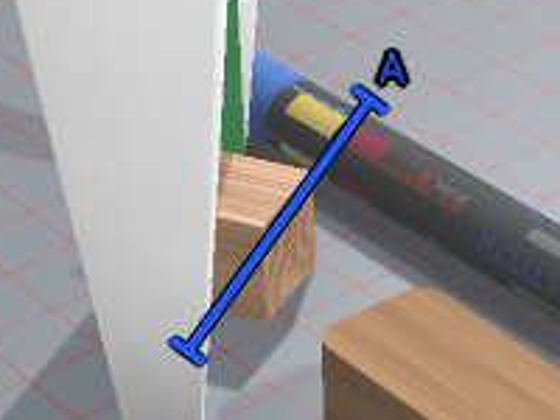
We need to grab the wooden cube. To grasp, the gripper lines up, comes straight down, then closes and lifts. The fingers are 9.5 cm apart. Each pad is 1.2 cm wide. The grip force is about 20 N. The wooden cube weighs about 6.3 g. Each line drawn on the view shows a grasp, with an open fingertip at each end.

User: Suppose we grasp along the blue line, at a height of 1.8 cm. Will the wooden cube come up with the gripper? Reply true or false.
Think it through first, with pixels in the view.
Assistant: Open fingertips: (187, 351) and (369, 99)
Way in: clear.
The fingers overlap it by 0.4 cm from their tips.
Width at the pads: 2.1 cm
Once gripped, the pads press on it head-on.
Weight: about 6.3 g
Center of mass: (238, 235), 0.9 cm horizontally from the middle of where it's gripped
The pads can hold that.
Answer: true
